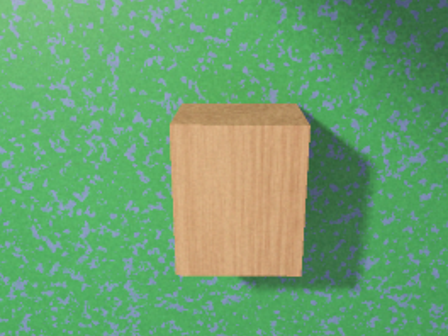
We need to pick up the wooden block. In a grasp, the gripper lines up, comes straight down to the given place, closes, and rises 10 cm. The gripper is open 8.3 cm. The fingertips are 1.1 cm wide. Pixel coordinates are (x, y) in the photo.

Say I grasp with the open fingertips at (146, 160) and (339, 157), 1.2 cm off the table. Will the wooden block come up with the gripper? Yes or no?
Yes
